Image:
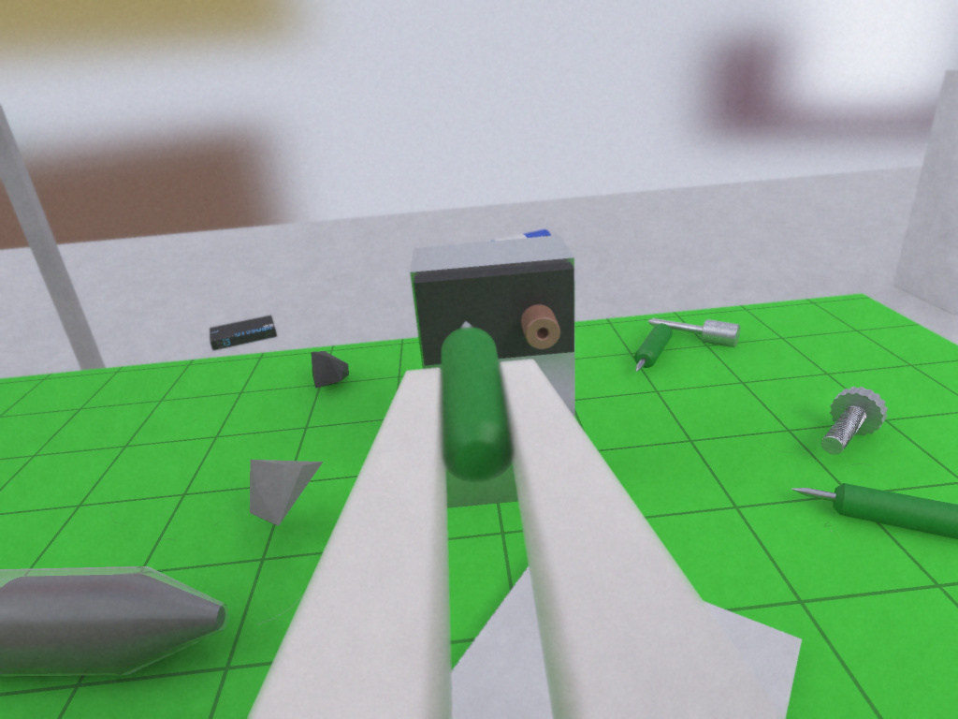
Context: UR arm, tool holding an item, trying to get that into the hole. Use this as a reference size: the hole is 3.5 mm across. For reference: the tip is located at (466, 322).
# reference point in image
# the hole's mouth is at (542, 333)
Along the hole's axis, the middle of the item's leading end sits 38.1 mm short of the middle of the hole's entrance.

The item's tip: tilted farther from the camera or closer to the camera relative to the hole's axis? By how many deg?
0 deg
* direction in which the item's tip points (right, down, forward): [-0.06, -0.45, 0.89]

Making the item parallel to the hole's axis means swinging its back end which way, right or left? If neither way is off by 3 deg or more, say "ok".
ok
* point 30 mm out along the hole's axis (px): (560, 382)

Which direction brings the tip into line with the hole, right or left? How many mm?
18.2 mm right
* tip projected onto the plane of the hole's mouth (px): (461, 268)

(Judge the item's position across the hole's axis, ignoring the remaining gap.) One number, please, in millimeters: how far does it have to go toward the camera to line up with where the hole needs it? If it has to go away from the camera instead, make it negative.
-25.7 mm
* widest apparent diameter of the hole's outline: 12 px
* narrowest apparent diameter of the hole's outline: 11 px
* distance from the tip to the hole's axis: 31.5 mm
